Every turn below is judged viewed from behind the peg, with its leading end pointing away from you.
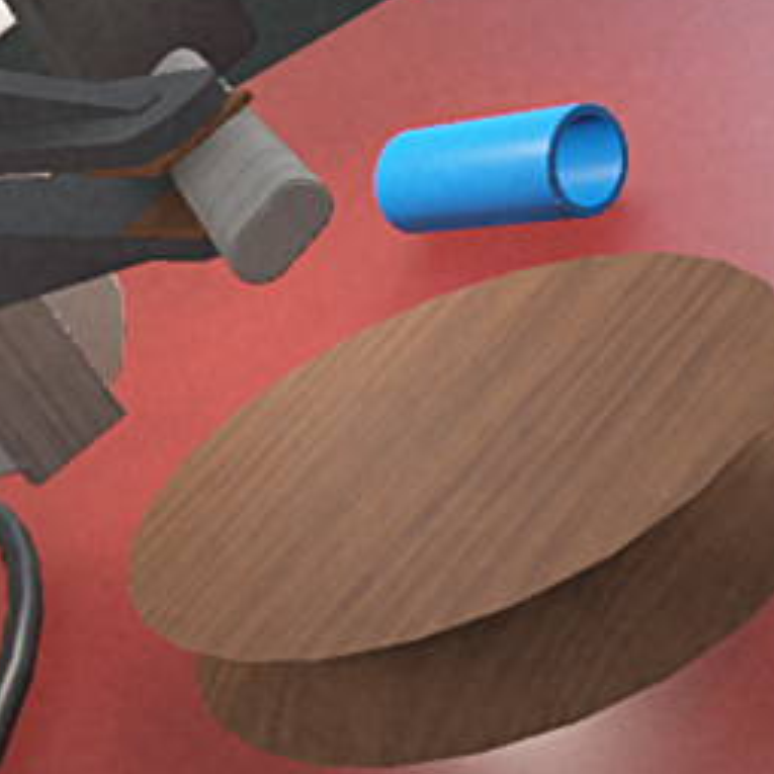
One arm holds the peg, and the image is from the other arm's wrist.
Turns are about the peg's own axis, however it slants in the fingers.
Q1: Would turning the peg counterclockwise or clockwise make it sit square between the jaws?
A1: counterclockwise
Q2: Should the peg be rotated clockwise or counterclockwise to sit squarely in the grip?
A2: counterclockwise
